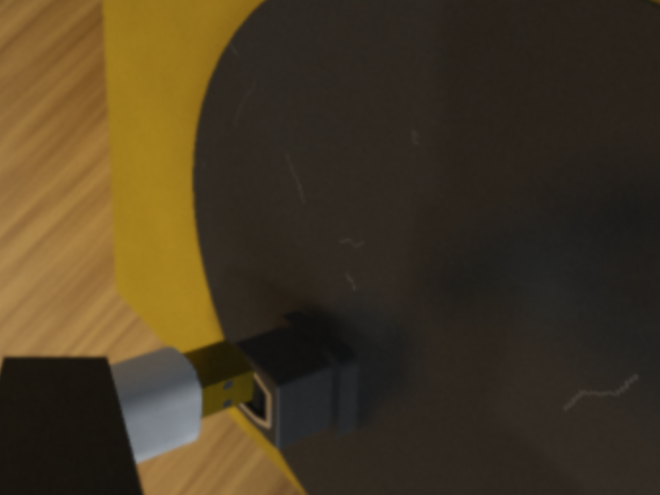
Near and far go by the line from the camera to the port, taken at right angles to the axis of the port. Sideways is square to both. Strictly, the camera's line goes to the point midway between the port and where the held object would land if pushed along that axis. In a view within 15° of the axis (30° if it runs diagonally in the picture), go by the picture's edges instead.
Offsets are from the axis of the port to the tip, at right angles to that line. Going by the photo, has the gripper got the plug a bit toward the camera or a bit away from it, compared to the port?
A bit toward the camera, 15 mm.

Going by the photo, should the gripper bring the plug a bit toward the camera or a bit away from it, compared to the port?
A bit away from the camera, 15 mm.

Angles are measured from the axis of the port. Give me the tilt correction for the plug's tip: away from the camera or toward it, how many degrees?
Toward the camera, 4°

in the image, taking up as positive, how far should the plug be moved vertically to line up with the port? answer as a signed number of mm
-4 mm
